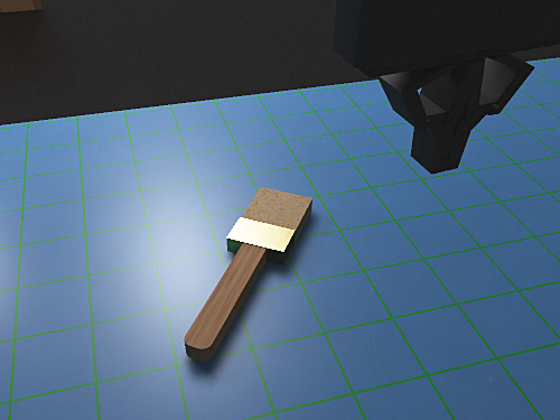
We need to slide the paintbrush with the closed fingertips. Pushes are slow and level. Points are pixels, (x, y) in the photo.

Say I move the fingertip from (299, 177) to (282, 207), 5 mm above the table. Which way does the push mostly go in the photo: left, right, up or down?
down

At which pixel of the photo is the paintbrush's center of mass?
(255, 250)

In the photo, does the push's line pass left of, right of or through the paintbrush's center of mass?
Through it

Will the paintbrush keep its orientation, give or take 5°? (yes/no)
yes
